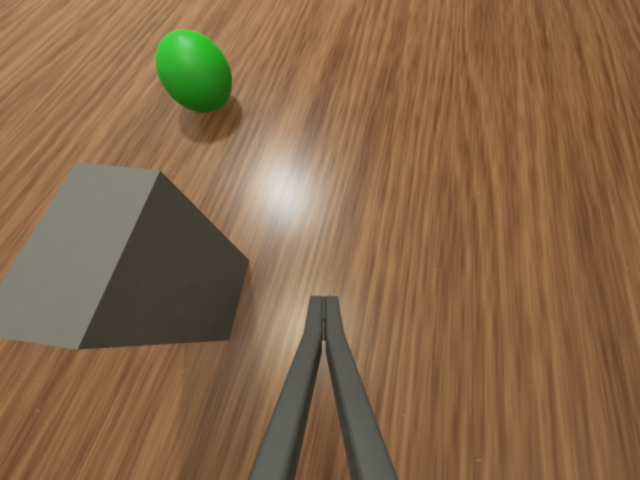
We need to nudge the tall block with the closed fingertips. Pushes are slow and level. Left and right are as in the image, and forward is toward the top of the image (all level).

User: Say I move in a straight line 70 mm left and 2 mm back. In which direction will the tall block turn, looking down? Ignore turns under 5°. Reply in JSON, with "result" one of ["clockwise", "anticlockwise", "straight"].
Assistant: {"result": "clockwise"}

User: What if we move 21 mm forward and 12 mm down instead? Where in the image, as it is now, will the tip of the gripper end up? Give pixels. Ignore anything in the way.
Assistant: [323, 278]

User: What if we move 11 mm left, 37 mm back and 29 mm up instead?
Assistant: [301, 381]
